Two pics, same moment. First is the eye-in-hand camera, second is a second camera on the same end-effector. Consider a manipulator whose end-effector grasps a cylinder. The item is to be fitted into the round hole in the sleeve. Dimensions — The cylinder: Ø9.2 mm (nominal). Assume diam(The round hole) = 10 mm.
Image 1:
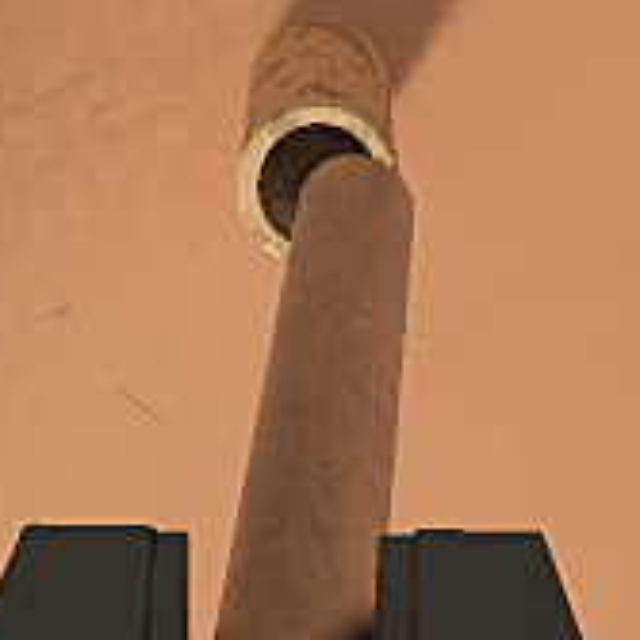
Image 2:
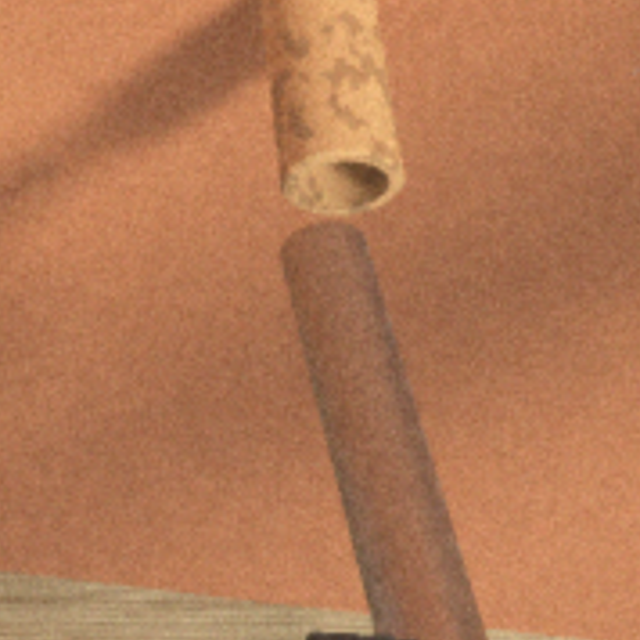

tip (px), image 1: [356, 211]
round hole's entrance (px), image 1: [318, 186]
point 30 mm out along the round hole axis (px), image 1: [319, 338]
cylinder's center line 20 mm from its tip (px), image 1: [335, 358]
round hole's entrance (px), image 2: [342, 185]
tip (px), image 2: [322, 248]
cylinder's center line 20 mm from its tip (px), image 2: [370, 420]
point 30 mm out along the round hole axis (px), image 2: [381, 461]
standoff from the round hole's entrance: 7 mm
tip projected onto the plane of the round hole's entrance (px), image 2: [314, 187]
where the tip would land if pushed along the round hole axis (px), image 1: [354, 179]
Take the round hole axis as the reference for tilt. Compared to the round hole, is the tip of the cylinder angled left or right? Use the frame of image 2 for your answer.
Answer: Left.
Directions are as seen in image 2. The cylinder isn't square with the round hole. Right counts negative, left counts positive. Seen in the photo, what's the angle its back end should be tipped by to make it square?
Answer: 7°
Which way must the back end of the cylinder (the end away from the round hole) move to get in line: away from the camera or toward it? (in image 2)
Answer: Away from the camera
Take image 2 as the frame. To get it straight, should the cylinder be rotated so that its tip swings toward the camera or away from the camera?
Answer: Toward the camera
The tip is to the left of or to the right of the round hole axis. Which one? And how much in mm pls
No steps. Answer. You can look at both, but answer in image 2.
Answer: 3 mm left
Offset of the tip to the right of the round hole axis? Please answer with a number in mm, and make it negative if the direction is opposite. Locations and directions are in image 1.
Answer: +3
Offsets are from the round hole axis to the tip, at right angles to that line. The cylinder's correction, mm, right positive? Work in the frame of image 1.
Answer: -3 mm
